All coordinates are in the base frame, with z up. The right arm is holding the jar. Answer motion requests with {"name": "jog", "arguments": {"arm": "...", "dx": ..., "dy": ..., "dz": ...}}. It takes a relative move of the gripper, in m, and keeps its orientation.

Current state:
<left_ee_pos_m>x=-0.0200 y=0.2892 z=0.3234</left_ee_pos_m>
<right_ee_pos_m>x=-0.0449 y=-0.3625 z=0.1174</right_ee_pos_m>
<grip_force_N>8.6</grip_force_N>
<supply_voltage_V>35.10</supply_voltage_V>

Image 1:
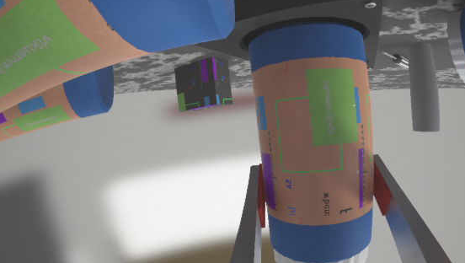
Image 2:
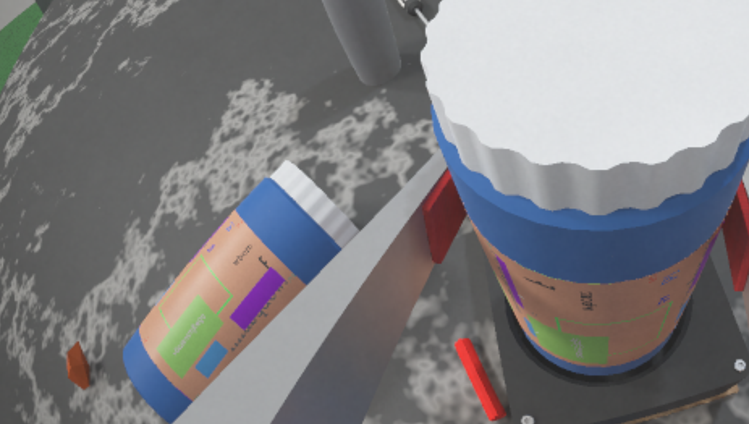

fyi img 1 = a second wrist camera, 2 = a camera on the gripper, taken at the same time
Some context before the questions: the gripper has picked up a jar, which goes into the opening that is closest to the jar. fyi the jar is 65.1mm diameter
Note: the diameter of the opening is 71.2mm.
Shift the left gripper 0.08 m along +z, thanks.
{"name": "jog", "arguments": {"arm": "left", "dx": 0.0000, "dy": 0.0000, "dz": 0.0800}}
